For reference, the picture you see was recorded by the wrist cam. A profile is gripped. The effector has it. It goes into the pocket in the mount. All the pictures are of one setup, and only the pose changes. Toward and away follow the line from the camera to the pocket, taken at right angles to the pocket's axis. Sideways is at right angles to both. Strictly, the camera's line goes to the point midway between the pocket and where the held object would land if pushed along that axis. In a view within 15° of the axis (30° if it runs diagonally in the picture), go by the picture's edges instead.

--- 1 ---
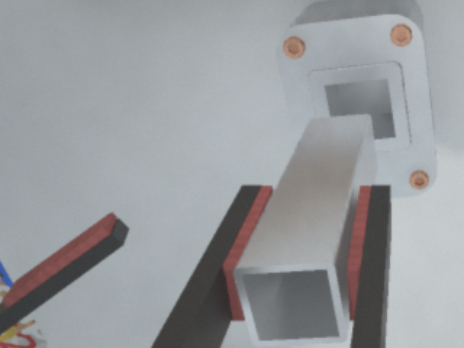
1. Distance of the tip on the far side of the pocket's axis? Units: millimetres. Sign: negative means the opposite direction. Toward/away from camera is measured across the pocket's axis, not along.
+2
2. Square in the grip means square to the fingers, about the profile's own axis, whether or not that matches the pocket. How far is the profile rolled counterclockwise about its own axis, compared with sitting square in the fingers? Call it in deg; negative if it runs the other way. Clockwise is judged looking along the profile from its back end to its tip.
+5
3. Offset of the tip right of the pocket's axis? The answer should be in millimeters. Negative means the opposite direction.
-2

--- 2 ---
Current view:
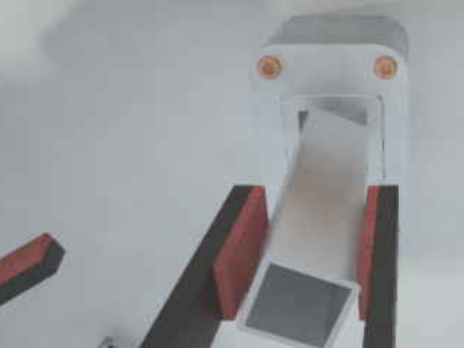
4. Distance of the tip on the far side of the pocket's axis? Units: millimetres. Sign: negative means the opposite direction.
-2
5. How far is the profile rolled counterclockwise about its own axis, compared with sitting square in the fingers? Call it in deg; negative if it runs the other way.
-24
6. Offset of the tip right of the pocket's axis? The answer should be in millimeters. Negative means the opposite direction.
-1

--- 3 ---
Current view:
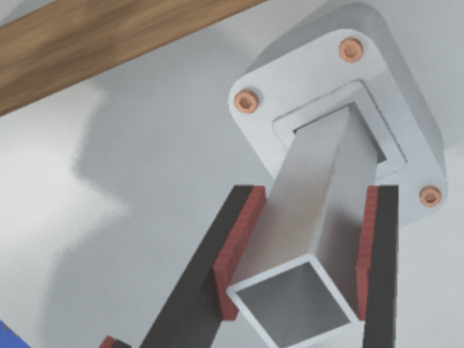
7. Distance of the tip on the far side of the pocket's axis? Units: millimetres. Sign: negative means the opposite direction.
0
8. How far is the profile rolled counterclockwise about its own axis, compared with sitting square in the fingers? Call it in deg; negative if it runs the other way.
+26
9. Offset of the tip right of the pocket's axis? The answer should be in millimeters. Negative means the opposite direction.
-1

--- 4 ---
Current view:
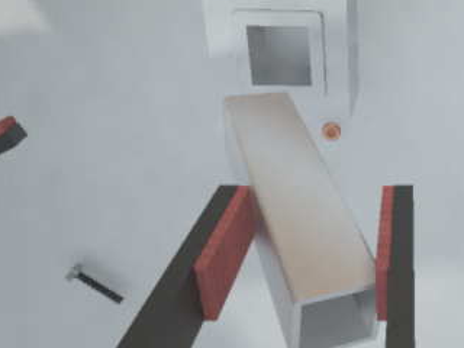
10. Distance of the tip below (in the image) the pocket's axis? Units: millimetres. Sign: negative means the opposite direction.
+6
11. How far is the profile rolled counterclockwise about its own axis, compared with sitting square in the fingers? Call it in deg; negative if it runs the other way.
-9
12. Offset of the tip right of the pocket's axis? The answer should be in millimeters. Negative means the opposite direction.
+1

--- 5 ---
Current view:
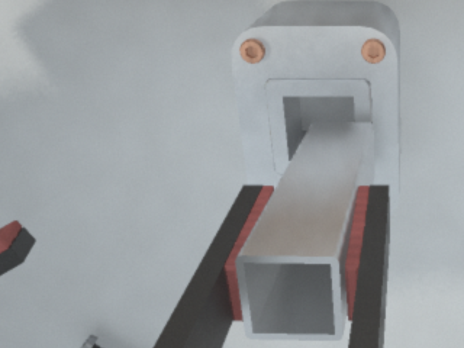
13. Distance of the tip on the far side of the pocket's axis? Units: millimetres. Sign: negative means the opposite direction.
+2
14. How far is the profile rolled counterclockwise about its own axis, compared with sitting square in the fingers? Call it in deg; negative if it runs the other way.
0
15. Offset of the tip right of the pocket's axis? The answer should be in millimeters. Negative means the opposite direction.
+7

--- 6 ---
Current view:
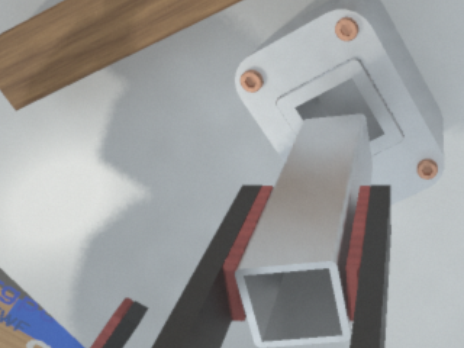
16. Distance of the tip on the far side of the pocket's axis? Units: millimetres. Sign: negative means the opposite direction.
+2
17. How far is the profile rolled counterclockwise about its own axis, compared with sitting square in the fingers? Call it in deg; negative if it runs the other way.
+6
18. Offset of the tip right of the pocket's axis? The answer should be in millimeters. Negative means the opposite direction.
+2

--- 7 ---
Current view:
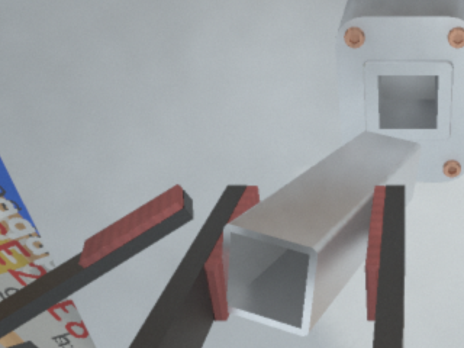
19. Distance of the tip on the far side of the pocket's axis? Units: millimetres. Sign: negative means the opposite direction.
+2
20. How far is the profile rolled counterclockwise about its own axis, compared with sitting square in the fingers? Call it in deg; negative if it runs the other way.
-9
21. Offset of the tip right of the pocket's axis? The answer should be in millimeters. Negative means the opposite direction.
-5
